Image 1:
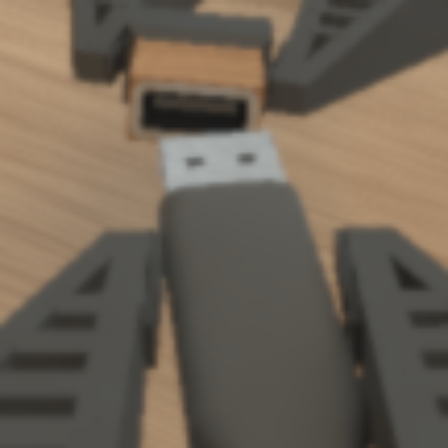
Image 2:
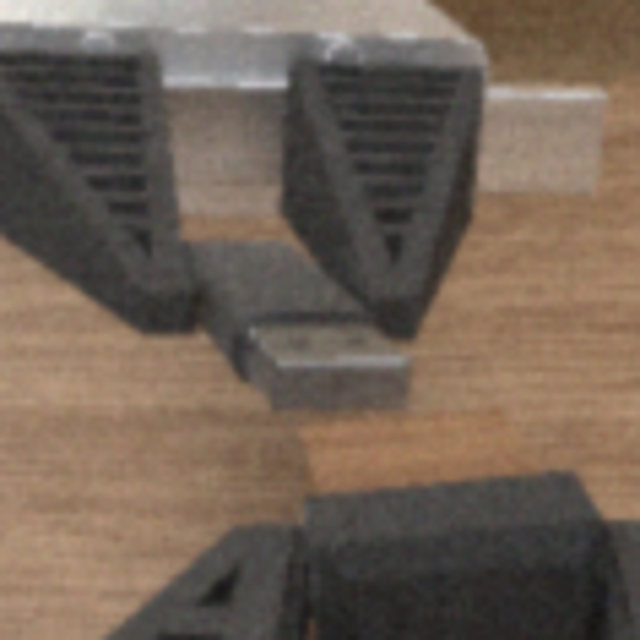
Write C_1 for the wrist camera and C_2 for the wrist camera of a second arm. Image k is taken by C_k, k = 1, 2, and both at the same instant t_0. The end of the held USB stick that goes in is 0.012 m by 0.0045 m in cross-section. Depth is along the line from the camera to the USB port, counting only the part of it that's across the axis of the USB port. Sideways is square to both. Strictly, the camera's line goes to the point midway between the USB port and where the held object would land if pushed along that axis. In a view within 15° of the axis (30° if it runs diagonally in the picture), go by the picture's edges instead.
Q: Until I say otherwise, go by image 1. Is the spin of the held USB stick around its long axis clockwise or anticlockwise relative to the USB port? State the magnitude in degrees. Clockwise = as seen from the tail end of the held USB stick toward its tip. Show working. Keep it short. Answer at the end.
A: Across its tip, its midline runs from (159, 156) to (271, 148)
Matched to the USB port, that would run from (159, 150) to (270, 154)
So it's rolled about 7° anticlockwise
=> anticlockwise, 7 degrees

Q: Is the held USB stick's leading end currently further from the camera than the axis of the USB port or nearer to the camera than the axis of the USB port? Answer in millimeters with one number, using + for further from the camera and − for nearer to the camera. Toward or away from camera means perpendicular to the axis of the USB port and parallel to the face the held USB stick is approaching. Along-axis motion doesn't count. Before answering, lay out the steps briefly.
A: Image 1: tip at (215, 152), USB port at (194, 114)
Image 2: tip at (344, 386), USB port at (402, 465)
Let g be the gap along the axis, d the offset away from image 1's camera, and s the offset to the right in image 1
s ≈ 2.5 mm
In image 1 it looks 3.9 mm out along the axis: 0.38 g + 0.93 d - 0.02 s = 3.9
In image 2 it looks 7.9 mm out along the axis: 0.45 g - 0.83 d + 0.33 s = 7.9
Solving: g = 13.4 mm, d = -1.2 mm
=> -1.2

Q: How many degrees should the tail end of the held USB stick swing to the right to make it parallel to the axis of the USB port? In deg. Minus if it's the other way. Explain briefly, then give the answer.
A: Tip at (215, 152)
30 mm back along its center line: (254, 324)
If it were straight, that would be at (212, 295)
The difference has a component of 43.3 px to the right
At about 11.72 px/mm, that's 43.3 / 11.72 = 3.7 mm
Its tail end leans asin(3.7 / 30) = 7° that way, so its tip points to the left
=> -7

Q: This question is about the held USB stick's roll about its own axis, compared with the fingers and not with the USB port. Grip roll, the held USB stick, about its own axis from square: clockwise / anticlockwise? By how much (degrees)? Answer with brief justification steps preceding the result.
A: Across its tip, its midline runs from (159, 156) to (271, 148)
Square in the fingers, that would run from (159, 156) to (271, 148)
So it's rolled about 0°
=> 0 degrees

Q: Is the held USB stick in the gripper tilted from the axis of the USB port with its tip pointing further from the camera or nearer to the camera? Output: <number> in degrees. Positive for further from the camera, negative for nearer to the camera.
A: -5

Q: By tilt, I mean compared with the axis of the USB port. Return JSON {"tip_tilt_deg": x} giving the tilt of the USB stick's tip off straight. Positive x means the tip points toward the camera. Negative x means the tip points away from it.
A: {"tip_tilt_deg": 5}

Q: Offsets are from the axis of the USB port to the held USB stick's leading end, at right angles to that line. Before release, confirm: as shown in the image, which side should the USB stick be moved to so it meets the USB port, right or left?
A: Left
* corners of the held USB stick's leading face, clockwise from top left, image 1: (158, 138), (270, 129), (271, 166), (160, 174)
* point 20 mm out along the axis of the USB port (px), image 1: (189, 187)
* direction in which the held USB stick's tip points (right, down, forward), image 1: [-0.03, -0.36, 0.93]
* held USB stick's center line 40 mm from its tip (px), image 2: (244, 281)
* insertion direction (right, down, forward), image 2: [0.07, 0.25, -0.97]
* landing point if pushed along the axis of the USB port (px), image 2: (370, 452)
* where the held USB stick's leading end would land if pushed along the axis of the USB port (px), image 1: (216, 105)
